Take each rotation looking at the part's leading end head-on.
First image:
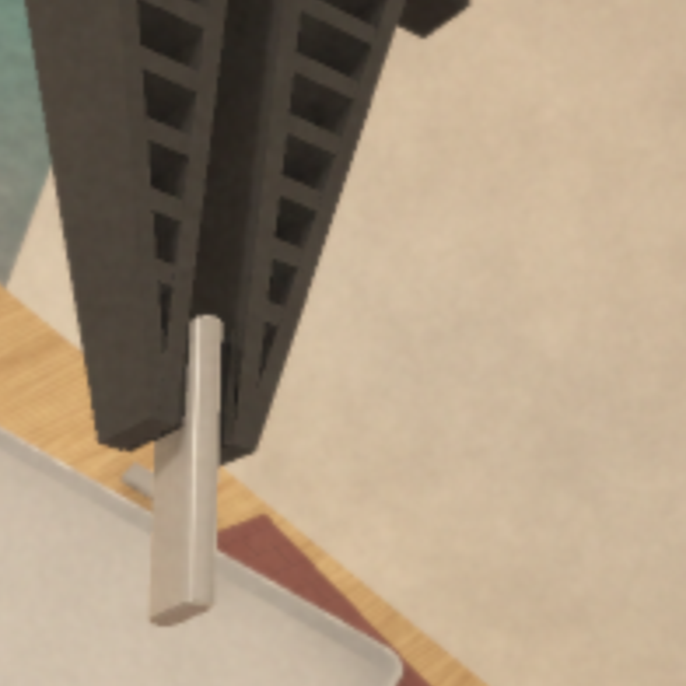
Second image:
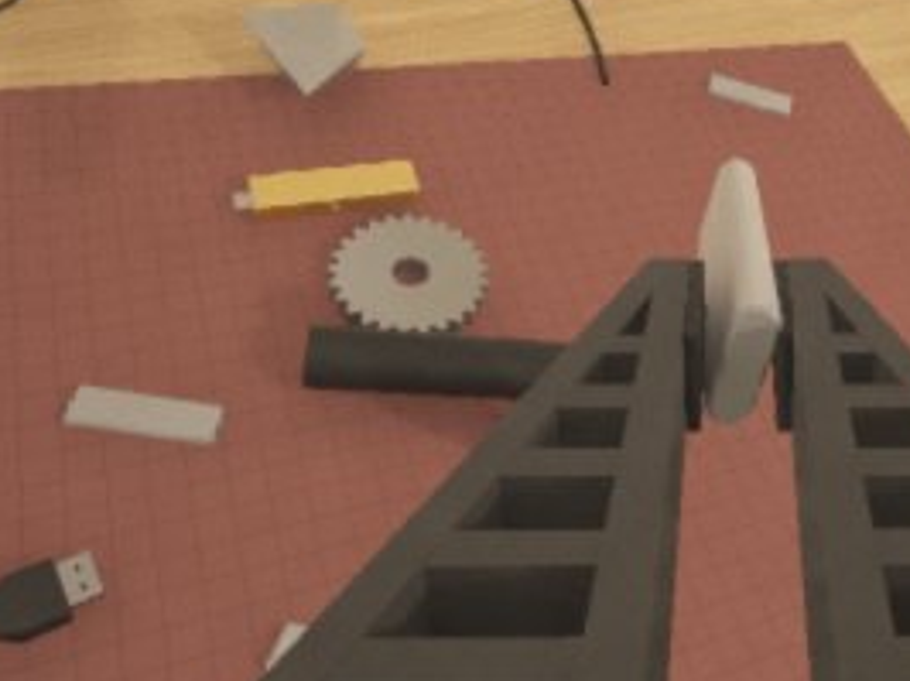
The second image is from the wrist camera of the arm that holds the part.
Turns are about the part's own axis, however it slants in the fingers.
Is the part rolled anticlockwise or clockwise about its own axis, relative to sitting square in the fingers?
anticlockwise
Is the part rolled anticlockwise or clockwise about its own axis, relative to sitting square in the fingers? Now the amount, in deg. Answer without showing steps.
17° anticlockwise
